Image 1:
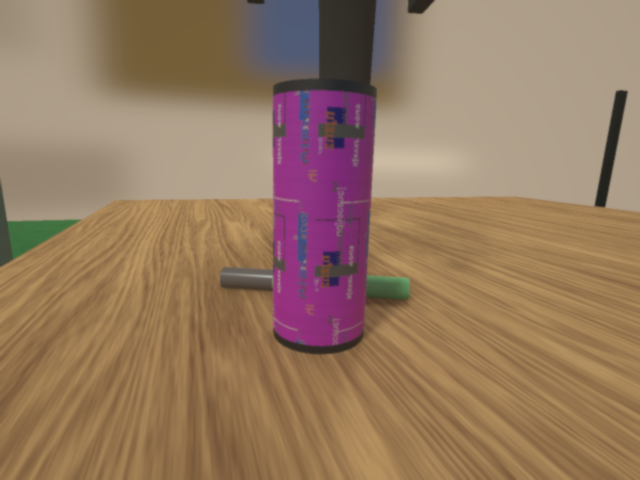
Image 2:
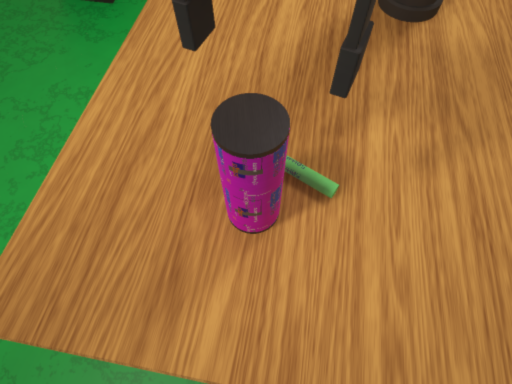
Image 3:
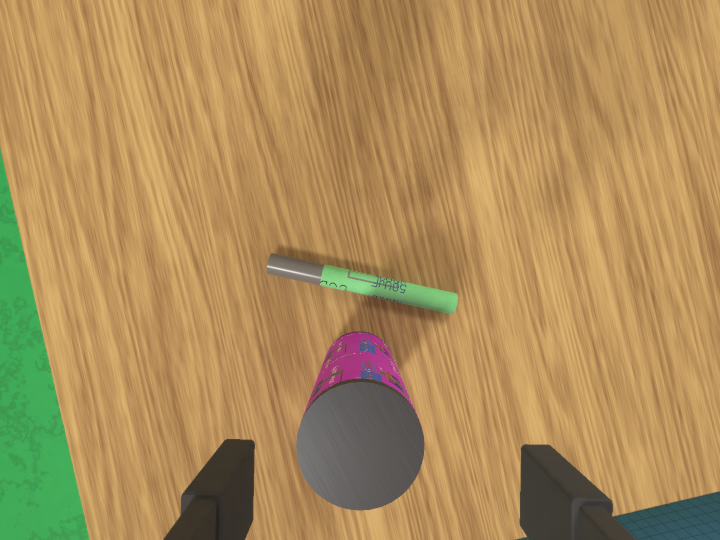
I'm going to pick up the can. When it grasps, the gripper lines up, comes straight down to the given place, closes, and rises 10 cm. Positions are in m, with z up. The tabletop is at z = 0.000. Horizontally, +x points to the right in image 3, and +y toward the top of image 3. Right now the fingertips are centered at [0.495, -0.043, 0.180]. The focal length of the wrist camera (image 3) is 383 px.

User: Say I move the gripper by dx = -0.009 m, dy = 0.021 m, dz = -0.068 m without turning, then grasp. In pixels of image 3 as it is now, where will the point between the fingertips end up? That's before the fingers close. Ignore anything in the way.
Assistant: [357, 358]

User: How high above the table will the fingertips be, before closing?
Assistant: 0.111 m

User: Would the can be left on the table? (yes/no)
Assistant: yes
